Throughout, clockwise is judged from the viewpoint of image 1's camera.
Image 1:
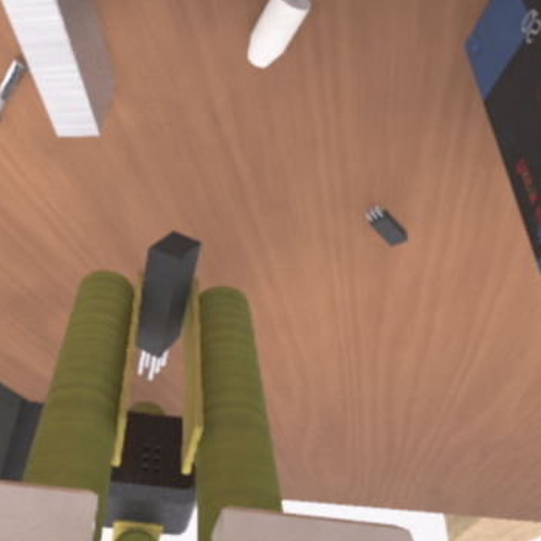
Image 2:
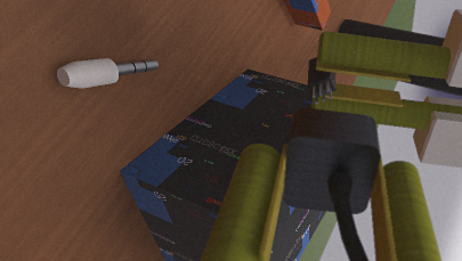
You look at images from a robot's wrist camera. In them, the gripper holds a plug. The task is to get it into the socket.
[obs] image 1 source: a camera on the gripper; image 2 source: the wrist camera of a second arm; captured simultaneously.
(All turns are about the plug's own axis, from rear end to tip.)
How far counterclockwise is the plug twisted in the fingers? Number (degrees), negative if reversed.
-29
